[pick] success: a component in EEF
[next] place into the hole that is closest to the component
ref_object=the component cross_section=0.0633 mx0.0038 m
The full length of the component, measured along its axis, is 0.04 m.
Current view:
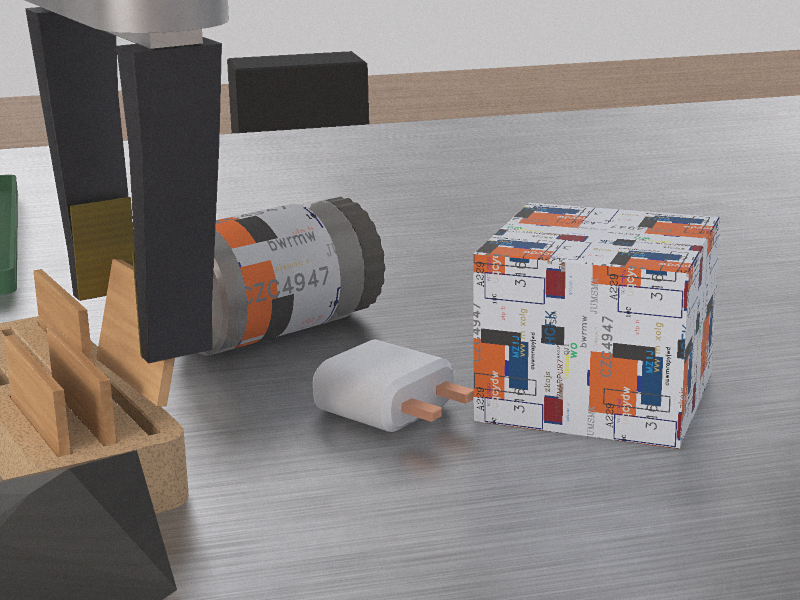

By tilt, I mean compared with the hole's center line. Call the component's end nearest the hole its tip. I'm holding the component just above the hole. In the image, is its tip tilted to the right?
No

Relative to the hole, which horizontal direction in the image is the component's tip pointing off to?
Left

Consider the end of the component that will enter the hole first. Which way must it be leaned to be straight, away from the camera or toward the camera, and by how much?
Away from the camera, 8°

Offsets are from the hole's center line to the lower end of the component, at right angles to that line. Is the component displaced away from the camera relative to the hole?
No

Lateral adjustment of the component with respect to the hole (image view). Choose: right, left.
Left

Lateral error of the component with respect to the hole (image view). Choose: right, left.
Right
